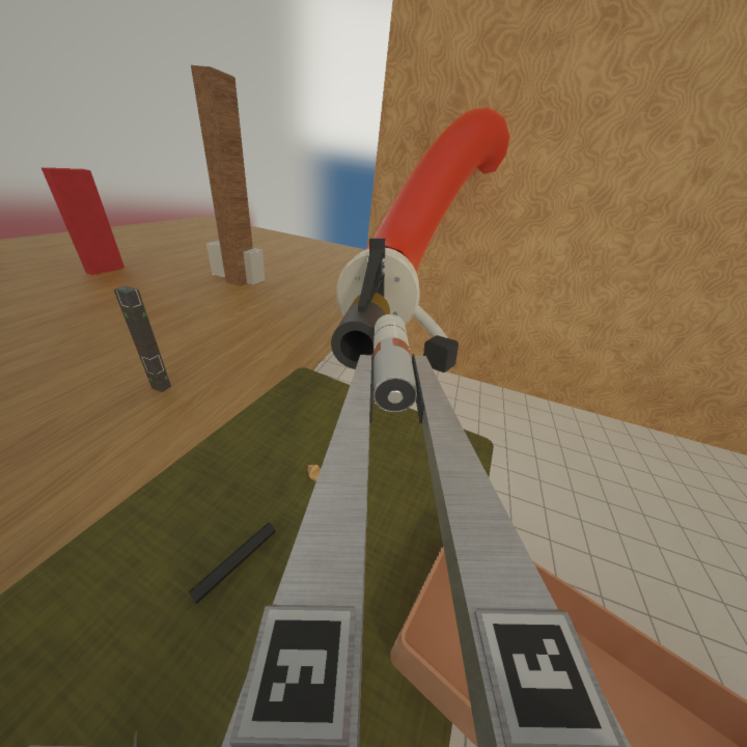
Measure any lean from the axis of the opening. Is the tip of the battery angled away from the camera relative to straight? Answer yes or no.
no
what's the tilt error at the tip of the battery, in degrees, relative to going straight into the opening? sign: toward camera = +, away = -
+3°
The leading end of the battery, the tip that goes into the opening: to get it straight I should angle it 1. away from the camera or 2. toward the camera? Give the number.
1
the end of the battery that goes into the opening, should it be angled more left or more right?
right
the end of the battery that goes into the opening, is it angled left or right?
left
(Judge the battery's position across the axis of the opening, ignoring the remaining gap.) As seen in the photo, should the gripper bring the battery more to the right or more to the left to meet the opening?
It should bring it more to the left.
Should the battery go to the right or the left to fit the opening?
It should go to the left.
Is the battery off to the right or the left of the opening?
It's off to the right.
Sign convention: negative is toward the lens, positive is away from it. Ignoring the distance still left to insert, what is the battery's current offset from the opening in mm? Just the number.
-18.1
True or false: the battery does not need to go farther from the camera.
False
